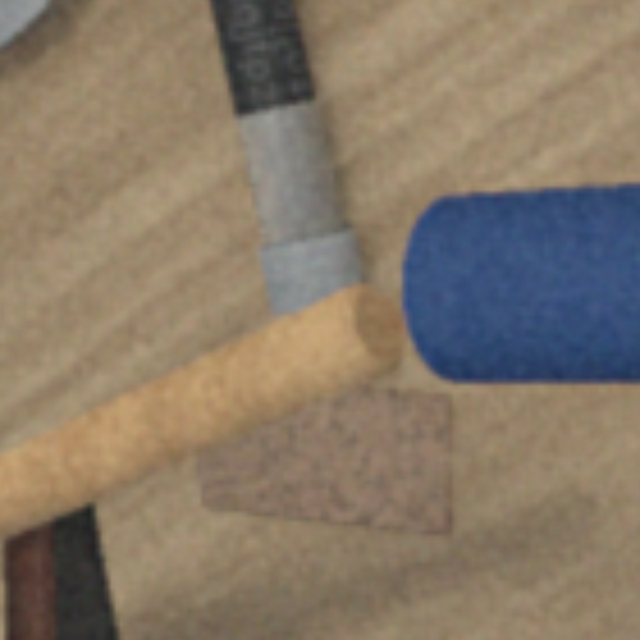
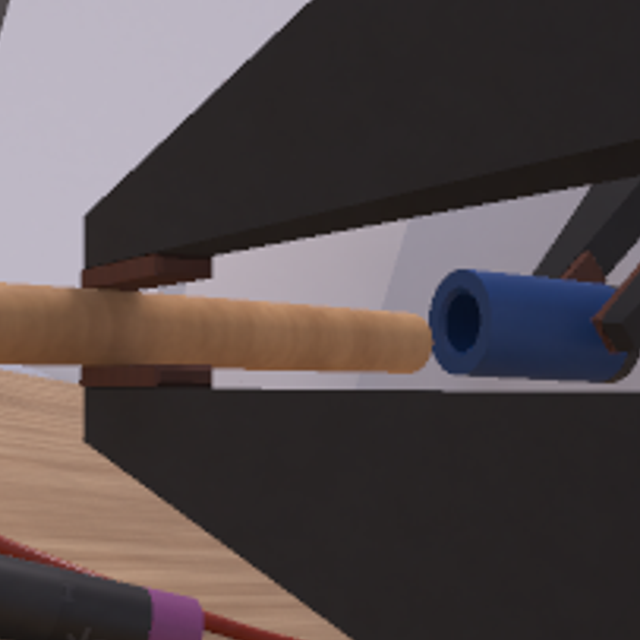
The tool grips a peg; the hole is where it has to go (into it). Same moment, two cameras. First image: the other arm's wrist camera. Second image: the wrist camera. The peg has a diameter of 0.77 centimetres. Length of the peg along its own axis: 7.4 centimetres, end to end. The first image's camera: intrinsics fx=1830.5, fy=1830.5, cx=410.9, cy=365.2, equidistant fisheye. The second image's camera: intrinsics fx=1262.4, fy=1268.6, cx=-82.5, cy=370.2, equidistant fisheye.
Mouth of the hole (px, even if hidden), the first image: (457, 288)
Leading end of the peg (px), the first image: (379, 325)
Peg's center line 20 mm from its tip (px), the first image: (208, 403)
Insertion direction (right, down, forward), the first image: [0.81, 0.00, -0.58]
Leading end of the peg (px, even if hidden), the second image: (411, 343)
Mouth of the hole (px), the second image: (459, 322)
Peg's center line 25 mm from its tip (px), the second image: (285, 336)
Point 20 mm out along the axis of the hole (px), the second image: (335, 312)
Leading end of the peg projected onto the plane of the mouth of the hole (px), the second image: (470, 347)
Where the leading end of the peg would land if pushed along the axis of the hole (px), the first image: (482, 323)
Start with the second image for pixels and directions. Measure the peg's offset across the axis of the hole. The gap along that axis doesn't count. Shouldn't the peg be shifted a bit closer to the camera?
No
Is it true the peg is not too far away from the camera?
Yes
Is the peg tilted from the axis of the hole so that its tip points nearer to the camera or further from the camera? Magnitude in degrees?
18.9° further
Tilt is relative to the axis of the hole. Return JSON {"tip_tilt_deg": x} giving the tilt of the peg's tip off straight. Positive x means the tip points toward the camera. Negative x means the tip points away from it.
{"tip_tilt_deg": -18.9}
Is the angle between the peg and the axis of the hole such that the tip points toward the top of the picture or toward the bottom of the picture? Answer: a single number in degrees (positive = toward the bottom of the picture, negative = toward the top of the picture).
-0.2
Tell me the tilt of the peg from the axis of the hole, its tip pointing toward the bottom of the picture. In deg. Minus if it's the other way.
-0.2
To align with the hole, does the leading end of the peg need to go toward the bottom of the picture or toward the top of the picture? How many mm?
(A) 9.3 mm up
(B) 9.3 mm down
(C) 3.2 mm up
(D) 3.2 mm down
C
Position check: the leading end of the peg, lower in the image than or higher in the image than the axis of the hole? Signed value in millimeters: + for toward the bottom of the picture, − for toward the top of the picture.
3.2
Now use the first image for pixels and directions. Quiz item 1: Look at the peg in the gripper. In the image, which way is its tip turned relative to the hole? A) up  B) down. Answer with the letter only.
A
